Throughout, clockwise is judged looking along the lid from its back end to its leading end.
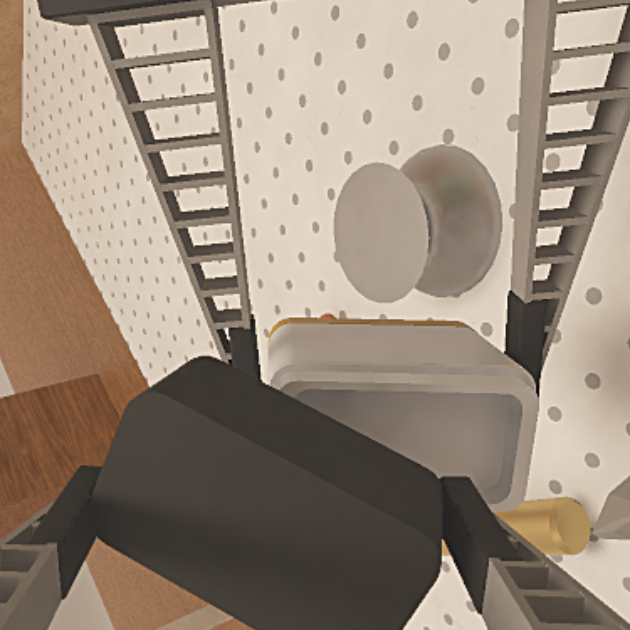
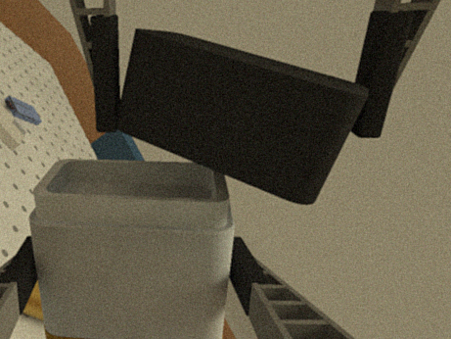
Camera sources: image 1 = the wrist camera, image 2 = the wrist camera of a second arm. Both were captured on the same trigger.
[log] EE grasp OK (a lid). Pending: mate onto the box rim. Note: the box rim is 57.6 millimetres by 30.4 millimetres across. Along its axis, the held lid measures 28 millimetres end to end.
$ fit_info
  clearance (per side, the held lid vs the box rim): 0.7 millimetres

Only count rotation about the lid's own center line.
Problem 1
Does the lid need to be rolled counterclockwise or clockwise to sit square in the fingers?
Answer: counterclockwise
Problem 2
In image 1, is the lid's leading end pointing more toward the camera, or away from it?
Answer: away
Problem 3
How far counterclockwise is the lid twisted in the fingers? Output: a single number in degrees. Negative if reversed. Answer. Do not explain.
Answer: -23
